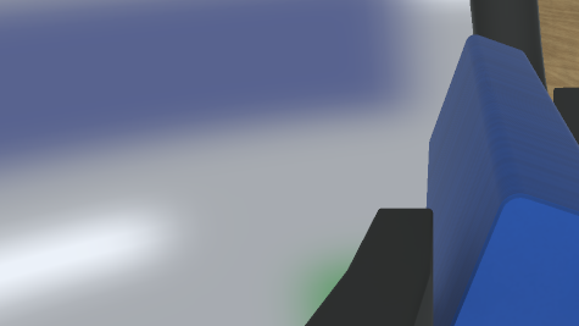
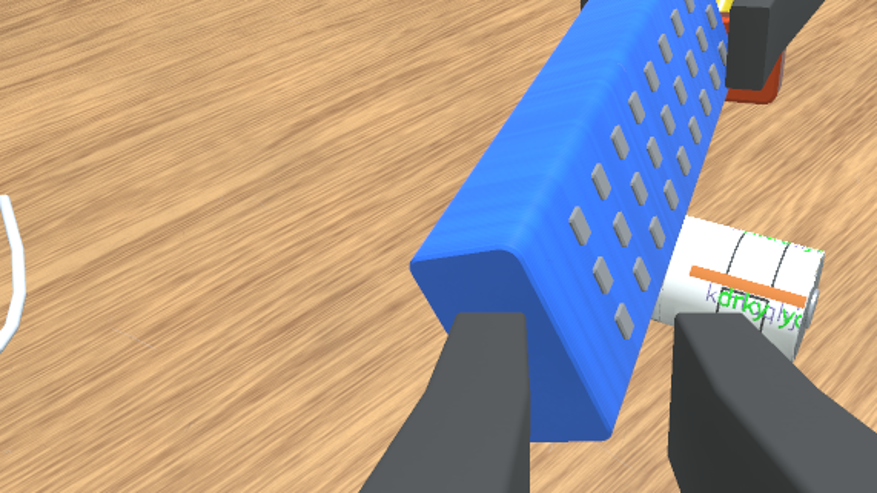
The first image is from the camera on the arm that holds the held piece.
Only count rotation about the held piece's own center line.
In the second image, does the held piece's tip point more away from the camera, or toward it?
toward
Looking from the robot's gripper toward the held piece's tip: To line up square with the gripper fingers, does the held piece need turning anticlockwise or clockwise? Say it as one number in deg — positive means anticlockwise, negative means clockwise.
19
